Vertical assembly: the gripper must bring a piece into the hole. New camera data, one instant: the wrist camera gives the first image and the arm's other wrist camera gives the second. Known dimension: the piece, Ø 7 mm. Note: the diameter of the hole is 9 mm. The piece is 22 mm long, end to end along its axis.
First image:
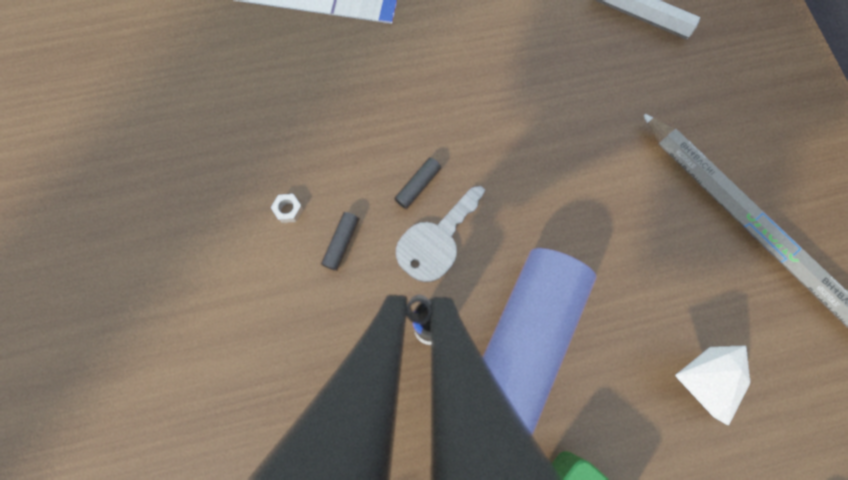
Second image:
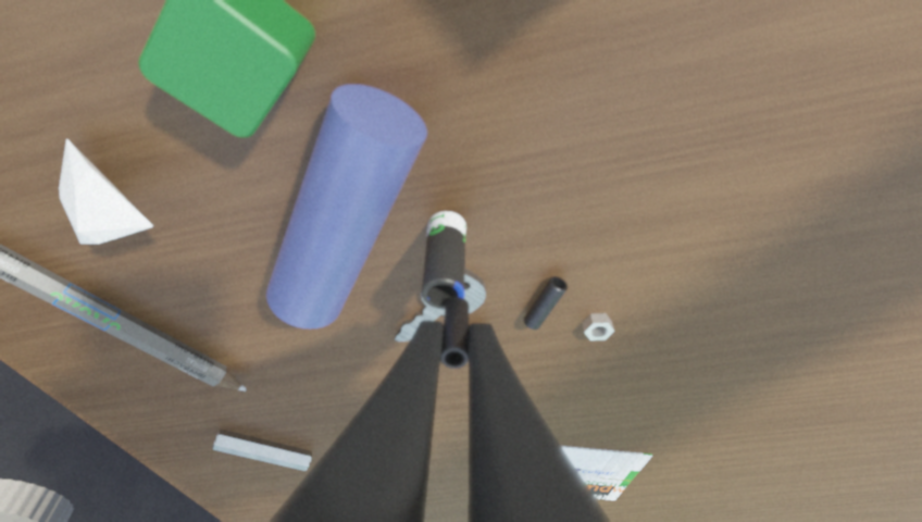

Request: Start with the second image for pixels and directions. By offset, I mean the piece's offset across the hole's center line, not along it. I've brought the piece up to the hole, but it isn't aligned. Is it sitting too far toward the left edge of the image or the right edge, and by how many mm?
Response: The right edge, 4.1 mm
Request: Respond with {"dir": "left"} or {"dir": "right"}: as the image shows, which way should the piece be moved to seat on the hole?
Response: {"dir": "left"}
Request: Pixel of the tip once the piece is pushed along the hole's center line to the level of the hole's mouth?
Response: (457, 304)
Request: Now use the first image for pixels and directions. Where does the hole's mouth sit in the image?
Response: (431, 317)
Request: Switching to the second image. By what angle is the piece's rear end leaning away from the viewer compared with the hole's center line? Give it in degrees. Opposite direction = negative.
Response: -12
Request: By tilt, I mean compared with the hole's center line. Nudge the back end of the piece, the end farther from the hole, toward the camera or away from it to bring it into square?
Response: Away from it
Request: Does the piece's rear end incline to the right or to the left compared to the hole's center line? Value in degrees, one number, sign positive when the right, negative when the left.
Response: -1
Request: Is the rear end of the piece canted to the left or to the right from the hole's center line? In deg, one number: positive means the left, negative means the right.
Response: 1
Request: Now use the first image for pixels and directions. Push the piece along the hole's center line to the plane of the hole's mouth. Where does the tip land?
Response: (419, 306)
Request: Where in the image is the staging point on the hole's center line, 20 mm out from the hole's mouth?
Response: (433, 309)
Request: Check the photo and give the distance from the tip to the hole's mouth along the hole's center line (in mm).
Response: 0.9
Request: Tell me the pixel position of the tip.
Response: (419, 305)
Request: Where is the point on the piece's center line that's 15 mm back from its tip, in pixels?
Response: (419, 309)
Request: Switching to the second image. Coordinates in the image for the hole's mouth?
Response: (442, 295)
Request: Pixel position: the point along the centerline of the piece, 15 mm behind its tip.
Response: (455, 340)
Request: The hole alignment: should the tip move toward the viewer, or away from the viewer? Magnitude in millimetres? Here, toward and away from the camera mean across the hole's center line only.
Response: 3.5 mm toward
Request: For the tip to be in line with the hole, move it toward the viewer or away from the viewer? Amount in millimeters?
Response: 3.5 mm toward
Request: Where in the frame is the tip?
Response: (457, 306)
